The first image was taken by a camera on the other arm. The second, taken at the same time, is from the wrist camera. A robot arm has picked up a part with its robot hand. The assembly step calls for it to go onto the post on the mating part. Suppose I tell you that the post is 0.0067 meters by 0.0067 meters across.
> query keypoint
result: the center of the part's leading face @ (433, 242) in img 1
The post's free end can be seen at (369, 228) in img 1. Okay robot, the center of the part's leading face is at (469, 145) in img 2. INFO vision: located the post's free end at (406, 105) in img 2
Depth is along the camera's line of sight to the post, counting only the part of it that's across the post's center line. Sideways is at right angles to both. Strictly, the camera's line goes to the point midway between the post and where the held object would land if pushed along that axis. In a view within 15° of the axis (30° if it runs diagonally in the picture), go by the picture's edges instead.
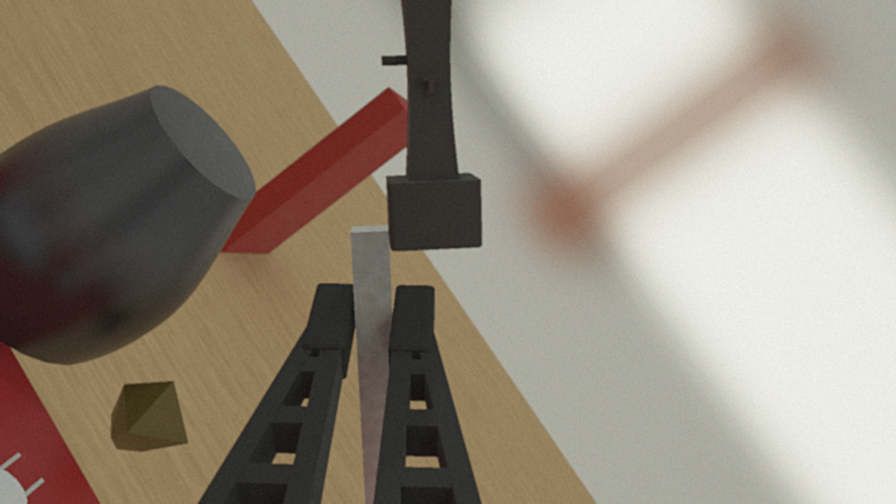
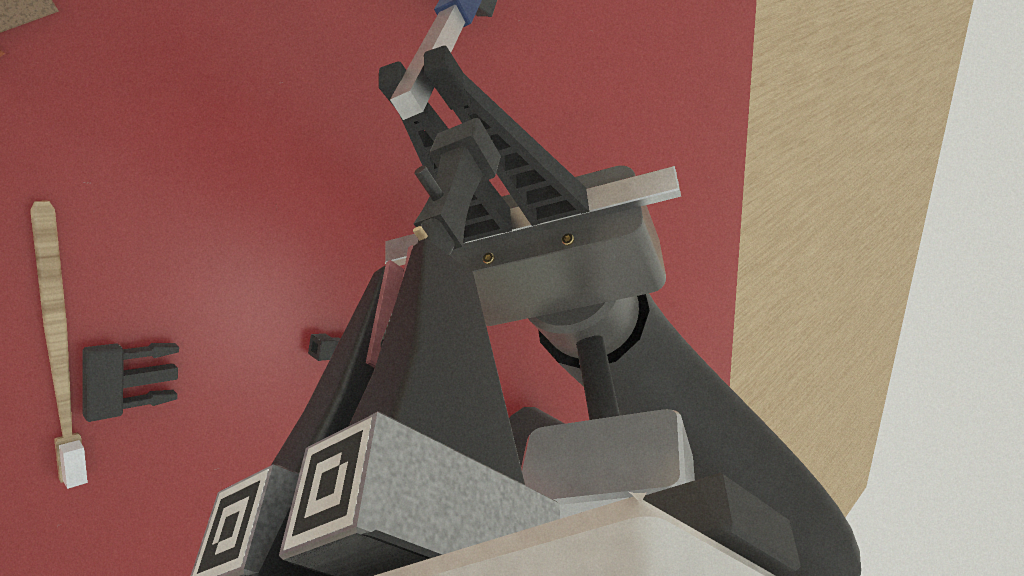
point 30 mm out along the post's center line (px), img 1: (361, 56)
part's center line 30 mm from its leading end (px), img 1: (427, 46)
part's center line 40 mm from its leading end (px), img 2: (439, 231)
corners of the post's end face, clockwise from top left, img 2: (389, 99), (410, 90), (423, 111), (403, 120)
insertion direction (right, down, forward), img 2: [0.13, -0.68, 0.73]
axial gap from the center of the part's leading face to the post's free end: 0 mm
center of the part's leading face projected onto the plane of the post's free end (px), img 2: (469, 145)
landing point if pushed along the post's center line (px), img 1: (433, 243)
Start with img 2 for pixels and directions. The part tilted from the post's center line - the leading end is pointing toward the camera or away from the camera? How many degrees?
0 degrees
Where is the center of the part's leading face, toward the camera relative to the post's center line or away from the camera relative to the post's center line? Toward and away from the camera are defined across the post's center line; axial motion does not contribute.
away
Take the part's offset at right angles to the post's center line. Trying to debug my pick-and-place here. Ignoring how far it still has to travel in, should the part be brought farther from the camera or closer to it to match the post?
Closer
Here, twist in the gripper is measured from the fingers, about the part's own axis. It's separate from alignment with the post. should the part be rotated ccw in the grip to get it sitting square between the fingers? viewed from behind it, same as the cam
yes
